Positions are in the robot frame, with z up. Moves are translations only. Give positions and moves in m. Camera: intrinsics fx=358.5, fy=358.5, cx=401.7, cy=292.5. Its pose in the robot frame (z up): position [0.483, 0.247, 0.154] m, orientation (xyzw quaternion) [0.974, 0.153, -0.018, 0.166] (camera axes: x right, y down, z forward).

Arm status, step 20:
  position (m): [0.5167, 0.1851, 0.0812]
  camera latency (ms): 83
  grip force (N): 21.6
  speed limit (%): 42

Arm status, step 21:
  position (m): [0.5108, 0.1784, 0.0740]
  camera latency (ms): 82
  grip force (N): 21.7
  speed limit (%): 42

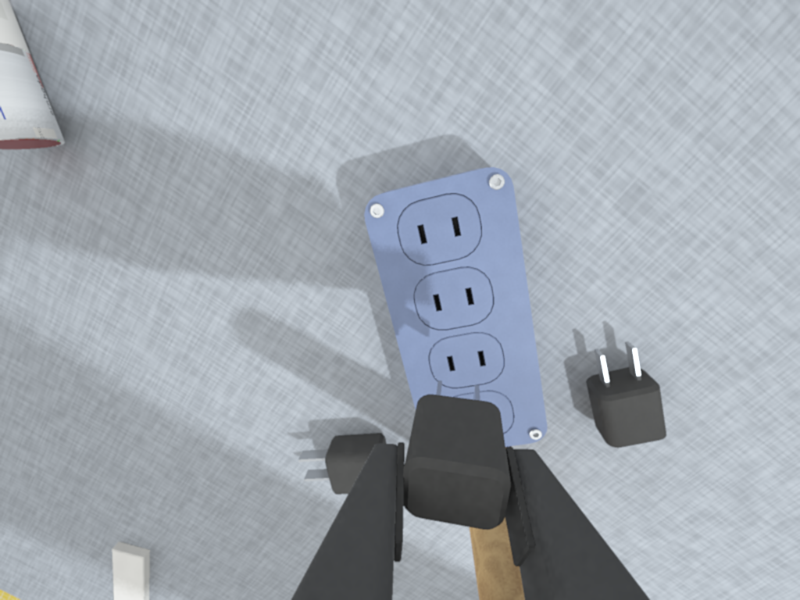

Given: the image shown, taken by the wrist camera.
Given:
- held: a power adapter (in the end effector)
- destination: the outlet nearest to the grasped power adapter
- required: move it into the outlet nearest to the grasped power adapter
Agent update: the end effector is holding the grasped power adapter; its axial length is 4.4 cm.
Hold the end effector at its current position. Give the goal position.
[0.5108, 0.1784, 0.0740]

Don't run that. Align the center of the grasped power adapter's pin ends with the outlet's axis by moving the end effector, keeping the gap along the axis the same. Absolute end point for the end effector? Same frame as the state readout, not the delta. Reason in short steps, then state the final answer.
Now at [0.5108, 0.1784, 0.0740]
Move by [0.0052, 0.0000, 0.0000]
x: 0.5108 + 0.0052 = 0.5160
y: 0.1784 + 0.0000 = 0.1784
z: 0.0740 + 0.0000 = 0.0740
Answer: [0.5160, 0.1784, 0.0740]

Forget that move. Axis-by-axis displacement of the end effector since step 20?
[-0.0059, -0.0067, -0.0072]
